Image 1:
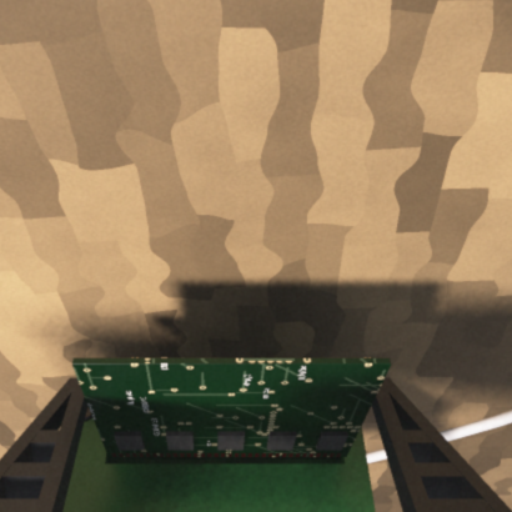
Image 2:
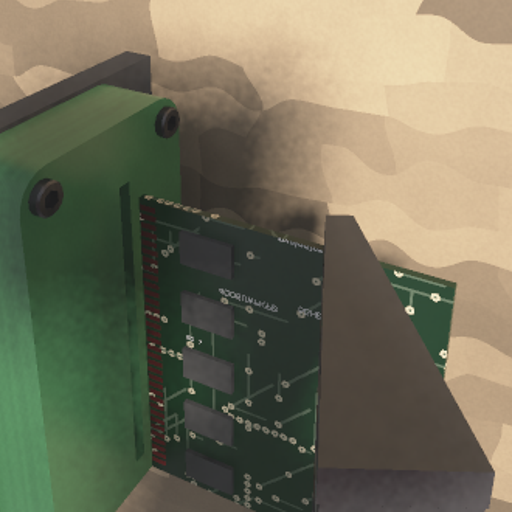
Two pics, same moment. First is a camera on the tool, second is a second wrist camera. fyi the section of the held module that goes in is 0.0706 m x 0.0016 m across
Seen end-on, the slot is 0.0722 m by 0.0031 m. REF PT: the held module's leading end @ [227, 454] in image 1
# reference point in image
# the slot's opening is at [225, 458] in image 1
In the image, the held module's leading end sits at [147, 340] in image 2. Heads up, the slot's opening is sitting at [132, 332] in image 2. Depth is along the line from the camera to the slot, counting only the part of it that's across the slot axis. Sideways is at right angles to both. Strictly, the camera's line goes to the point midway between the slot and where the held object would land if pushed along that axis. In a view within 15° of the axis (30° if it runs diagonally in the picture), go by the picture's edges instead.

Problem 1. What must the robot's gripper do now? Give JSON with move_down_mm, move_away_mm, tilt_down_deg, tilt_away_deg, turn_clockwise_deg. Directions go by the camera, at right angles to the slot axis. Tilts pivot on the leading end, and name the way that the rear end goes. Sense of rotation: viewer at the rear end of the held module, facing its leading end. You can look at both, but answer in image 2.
{"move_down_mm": -0.5, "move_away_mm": -0.4, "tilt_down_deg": 0, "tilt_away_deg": 0, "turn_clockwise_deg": 0}
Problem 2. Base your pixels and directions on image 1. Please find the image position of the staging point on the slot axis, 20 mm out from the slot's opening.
[225, 435]
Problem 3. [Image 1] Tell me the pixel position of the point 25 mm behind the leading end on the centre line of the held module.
[228, 424]
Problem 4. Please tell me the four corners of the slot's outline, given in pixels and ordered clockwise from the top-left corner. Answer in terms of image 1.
[106, 452], [343, 452], [345, 464], [105, 464]
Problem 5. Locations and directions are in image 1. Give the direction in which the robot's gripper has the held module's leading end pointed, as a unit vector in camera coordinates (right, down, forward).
[0.00, 0.69, 0.73]
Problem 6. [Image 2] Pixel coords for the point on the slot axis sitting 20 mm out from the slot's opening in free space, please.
[212, 361]
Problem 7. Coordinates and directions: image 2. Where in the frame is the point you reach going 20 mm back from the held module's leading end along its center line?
[229, 370]
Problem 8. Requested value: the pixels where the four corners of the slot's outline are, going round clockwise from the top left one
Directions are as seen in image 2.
[119, 187], [129, 181], [144, 452], [136, 462]
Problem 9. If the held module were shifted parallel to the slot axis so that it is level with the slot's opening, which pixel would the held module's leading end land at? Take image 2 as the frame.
[132, 334]
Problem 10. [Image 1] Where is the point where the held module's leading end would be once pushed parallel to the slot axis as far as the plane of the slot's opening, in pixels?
[227, 458]
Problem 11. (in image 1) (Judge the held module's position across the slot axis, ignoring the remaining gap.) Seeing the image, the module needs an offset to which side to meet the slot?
The left
